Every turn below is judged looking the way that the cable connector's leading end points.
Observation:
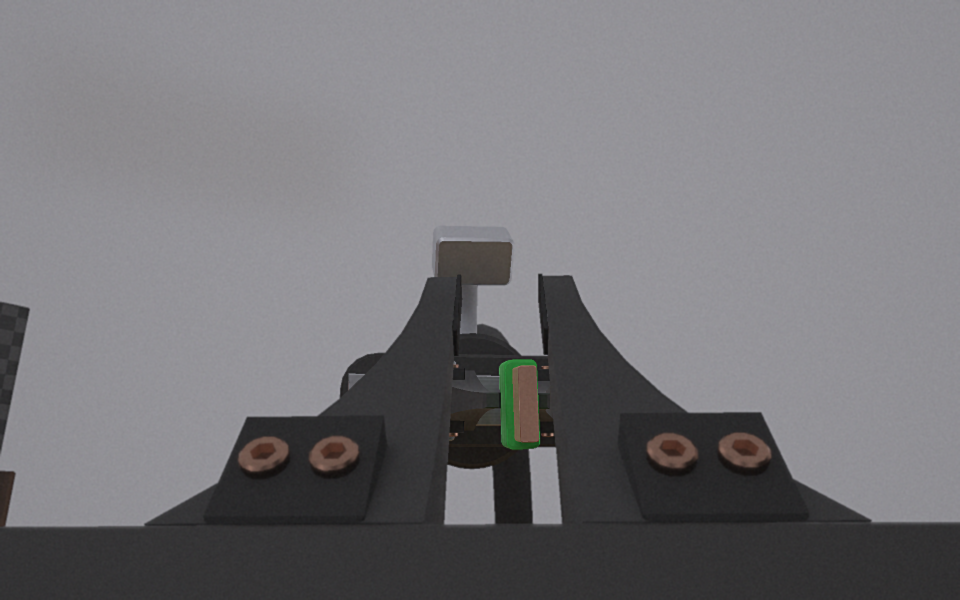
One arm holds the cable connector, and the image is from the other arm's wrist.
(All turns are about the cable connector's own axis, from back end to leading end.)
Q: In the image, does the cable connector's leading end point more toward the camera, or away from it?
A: toward

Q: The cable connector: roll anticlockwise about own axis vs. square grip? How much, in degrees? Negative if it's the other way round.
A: -2
